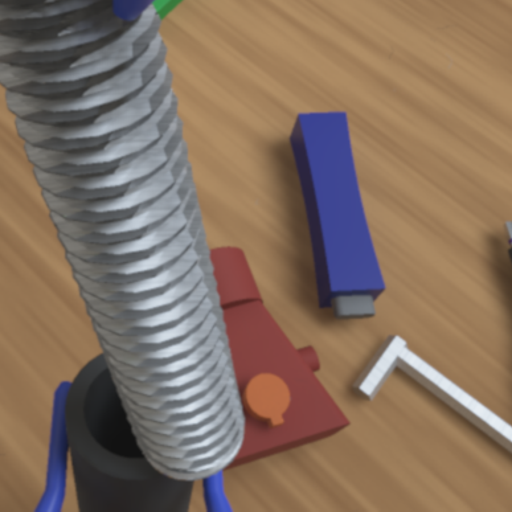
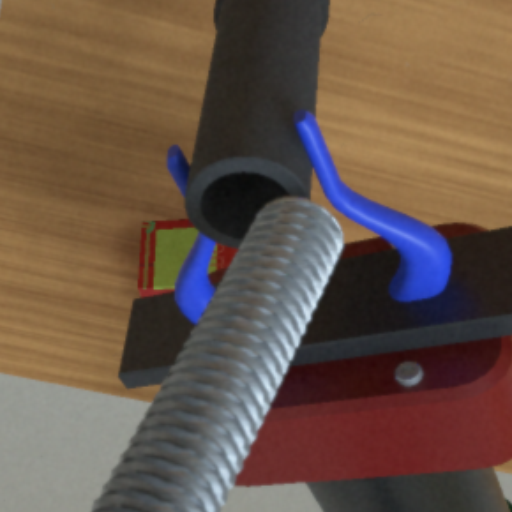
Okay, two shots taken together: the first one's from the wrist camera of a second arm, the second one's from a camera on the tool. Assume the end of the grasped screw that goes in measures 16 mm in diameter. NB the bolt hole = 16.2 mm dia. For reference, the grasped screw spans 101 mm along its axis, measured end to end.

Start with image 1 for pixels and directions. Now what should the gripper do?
Swing the grasped screw's back end 14° right and 7° closer to the camera, pivoting on its leading end. Shift the grasped screw 8.8 mm left and 4.5 mm farther from the camera. Then push it straight in.
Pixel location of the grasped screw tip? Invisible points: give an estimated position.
(192, 432)
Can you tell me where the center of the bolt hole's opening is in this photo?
(135, 406)
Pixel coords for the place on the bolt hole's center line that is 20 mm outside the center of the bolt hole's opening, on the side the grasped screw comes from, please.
(137, 341)
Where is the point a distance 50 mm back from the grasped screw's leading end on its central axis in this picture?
(113, 168)
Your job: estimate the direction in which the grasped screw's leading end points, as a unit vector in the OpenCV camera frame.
[0.21, 0.75, 0.63]
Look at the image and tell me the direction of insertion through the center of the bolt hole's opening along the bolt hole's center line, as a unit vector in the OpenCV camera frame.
[-0.02, 0.67, 0.75]
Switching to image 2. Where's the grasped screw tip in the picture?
(300, 230)
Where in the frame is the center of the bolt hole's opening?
(245, 206)
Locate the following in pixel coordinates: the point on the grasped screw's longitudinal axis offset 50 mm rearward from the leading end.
(192, 441)
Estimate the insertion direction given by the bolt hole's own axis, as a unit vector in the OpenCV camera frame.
[0.22, -0.73, 0.64]
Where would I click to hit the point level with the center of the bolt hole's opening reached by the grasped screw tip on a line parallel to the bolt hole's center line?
(301, 218)
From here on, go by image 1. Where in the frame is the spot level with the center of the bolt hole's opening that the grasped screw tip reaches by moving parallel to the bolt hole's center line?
(190, 441)
